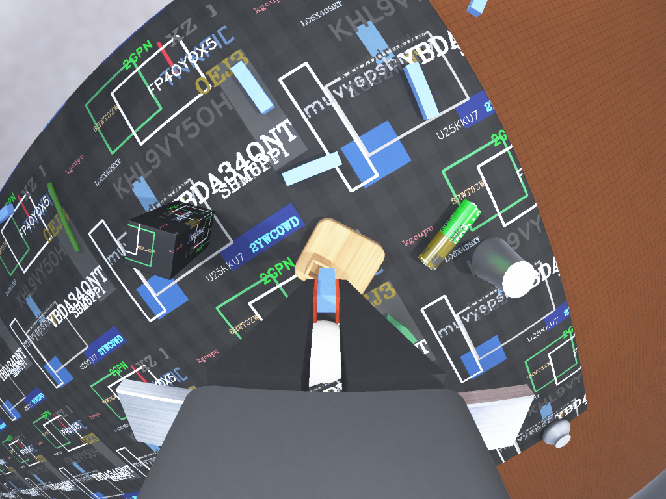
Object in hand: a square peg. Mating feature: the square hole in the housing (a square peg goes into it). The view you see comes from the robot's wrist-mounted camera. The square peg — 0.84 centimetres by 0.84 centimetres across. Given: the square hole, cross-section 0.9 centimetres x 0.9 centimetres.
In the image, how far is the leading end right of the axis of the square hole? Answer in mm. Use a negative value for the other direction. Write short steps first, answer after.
Leading end at [326, 275], square hole at [317, 272]
Gap along the axis ≈ 19.3 mm
Pushed straight in, it lands at [326, 263]
Its miss has a component of 8.8 px right
Scale that way ≈ 1.68 px/mm
Offset = 8.8 / 1.68 = 5.2 mm
Answer: 5.2

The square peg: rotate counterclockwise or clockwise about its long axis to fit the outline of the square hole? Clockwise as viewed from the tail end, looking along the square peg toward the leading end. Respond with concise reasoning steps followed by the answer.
Across its leading end, its midline runs from [318, 275] to [334, 275]
Matched to the square hole, that would run from [319, 271] to [333, 278]
So it's rolled about 27° counterclockwise
Answer: clockwise

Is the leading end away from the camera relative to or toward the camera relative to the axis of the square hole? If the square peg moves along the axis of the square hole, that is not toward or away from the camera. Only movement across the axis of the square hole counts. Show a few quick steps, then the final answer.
Leading end at [326, 275], square hole at [317, 272]
Gap along the axis ≈ 19.3 mm
Pushed straight in, it lands at [326, 263]
Its miss has a component of 9.8 px toward the camera
Scale that way ≈ 1.57 px/mm
Offset = 9.8 / 1.57 = 6.2 mm
Answer: toward

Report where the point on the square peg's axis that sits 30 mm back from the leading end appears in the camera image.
[326, 298]

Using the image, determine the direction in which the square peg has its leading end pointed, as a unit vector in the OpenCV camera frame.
[-0.01, -0.29, 0.96]

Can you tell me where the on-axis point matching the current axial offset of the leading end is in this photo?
[316, 285]
